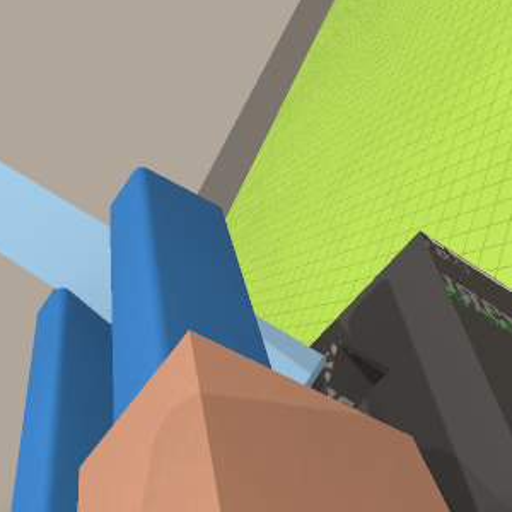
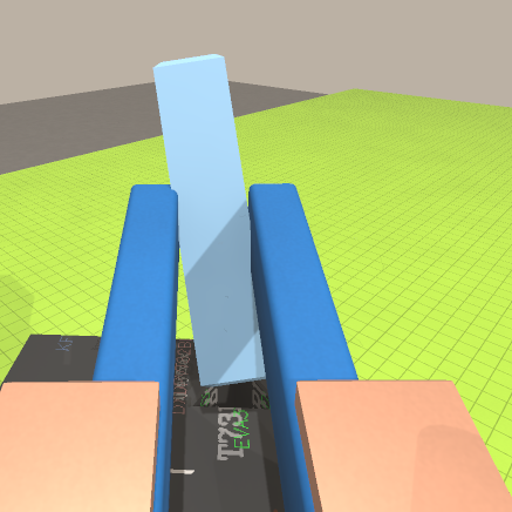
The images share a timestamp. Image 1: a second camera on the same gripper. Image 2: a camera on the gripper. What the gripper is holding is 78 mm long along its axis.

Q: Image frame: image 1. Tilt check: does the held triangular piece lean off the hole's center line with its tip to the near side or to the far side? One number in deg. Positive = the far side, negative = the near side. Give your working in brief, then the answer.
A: If it were straight, the held triangular piece would be seen about 66° from end-on
It's seen about 80° from end-on
Its tail end leans 80 - 66 = 14° to the far side, so its tip points to the near side
Answer: -14

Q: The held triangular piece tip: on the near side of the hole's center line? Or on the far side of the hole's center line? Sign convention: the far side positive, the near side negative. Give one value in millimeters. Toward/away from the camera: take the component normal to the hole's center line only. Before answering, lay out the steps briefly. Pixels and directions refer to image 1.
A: Image 1: tip at [308, 381], hole at [342, 384]
Image 2: tip at [236, 374], hole at [235, 387]
Let g be the gap along the axis, d the offset away from image 1's camera, and s the offset downward in image 1
s ≈ 2.9 mm
In image 1 it looks 5.0 mm out along the axis: 0.89 g + 0.45 d - 0.01 s = 5.0
In image 2 it looks 0.4 mm across the axis (right is positive): -0.55 d - 0.83 s = 0.4
Solving: g = 8.2 mm, d = -5.1 mm
Answer: -5.1

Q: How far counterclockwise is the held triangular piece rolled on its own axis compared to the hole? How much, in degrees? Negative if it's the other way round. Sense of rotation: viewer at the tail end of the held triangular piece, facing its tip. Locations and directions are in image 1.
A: 3
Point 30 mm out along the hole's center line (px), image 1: [206, 297]
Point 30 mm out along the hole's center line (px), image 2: [236, 279]
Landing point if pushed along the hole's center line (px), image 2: [236, 404]
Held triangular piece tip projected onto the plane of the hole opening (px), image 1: [346, 406]

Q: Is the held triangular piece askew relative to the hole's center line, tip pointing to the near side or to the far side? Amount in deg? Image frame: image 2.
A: Near side, 11°

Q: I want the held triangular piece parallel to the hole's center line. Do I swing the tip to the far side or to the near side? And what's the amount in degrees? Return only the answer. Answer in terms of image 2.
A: Far side, 11°
